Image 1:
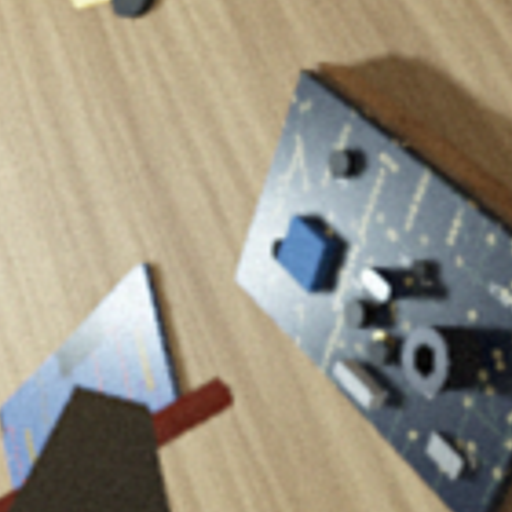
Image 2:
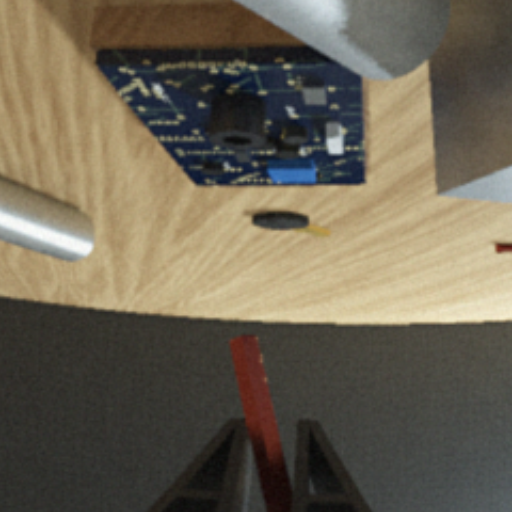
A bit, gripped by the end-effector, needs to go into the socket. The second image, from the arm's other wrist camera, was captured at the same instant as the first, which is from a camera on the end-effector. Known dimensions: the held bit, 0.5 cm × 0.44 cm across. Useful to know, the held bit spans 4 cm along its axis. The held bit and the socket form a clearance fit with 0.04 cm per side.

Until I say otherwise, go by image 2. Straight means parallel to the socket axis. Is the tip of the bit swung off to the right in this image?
No.
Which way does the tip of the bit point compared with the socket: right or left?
Left
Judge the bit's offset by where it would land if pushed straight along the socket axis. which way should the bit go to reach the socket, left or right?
left
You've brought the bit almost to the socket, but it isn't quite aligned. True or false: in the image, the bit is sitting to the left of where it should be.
False
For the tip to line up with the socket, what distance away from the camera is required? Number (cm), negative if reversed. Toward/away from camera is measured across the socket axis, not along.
0.09
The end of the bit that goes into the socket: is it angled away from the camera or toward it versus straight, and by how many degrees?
Away from the camera, 17°
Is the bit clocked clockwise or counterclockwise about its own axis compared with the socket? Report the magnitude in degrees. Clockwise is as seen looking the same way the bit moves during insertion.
Unclear from this view: probably between 9° clockwise and 21° counterclockwise. A closer look or another angle would help.
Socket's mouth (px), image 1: (424, 360)
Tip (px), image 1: (223, 392)
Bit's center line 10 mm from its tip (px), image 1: (166, 425)
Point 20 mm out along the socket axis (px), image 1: (315, 369)
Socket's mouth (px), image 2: (237, 140)
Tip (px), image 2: (243, 339)
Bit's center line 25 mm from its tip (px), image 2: (276, 487)
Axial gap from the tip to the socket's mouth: 3.45 cm
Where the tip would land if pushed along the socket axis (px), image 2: (248, 139)
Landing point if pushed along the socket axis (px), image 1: (421, 374)
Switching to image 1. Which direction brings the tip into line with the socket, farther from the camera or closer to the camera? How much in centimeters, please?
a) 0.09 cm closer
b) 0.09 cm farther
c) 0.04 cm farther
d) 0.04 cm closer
a
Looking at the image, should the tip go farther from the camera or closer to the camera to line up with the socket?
Closer
